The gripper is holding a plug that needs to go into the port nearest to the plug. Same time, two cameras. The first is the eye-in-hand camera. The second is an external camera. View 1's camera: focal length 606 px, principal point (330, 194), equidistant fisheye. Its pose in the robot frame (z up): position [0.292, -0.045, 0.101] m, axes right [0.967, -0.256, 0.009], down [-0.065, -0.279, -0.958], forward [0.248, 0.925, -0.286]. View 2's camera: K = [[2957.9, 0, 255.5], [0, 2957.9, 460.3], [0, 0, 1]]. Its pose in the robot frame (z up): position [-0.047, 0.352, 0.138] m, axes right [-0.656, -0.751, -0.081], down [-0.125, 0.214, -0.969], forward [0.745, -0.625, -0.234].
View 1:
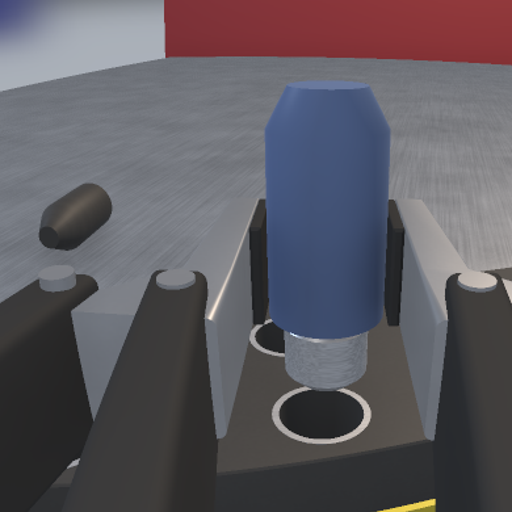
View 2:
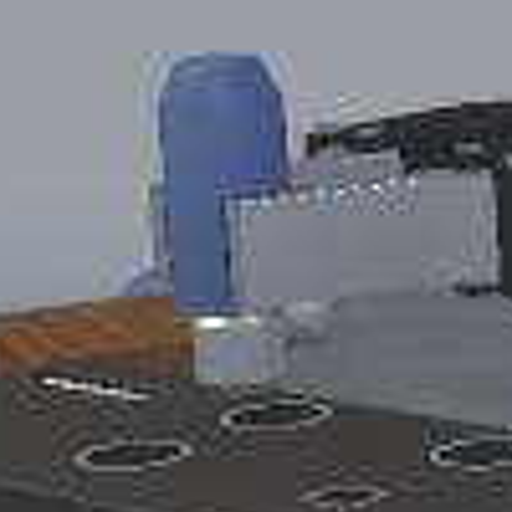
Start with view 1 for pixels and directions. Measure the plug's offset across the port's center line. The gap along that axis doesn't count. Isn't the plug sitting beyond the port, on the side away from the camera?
Yes

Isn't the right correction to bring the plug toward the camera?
Yes

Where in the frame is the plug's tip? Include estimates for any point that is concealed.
(325, 375)

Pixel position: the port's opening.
(321, 412)

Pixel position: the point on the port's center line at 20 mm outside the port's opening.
(321, 320)

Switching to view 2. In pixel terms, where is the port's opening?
(275, 415)

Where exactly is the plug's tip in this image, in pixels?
(244, 388)

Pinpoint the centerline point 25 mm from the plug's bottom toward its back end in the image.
(231, 237)

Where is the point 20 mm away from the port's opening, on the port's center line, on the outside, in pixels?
(265, 296)

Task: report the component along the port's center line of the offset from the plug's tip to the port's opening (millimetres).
5

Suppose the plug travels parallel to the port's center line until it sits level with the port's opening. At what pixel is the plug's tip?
(246, 419)

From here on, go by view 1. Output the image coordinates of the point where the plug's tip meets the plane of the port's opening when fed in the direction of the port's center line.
(325, 397)

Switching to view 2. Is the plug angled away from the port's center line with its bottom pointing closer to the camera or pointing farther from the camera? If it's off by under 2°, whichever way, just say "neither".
neither
